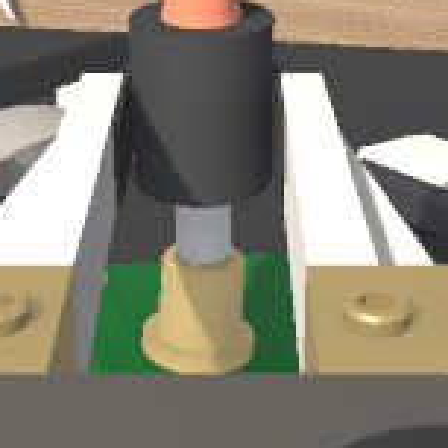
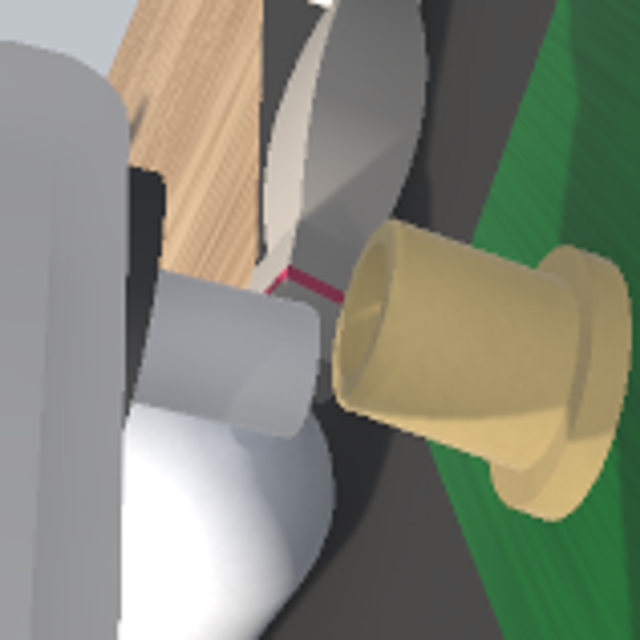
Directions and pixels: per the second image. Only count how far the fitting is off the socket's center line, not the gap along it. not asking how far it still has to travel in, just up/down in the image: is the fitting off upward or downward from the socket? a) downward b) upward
a

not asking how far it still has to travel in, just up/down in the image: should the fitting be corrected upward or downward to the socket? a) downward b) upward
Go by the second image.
b

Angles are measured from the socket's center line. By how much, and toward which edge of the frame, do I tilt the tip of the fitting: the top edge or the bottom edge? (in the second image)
5.8° toward the bottom edge

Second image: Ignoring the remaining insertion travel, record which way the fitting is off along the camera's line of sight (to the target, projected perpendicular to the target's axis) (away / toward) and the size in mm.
Toward, 5.0 mm

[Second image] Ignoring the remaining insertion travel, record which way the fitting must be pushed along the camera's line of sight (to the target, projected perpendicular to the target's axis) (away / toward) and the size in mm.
Away, 5.0 mm
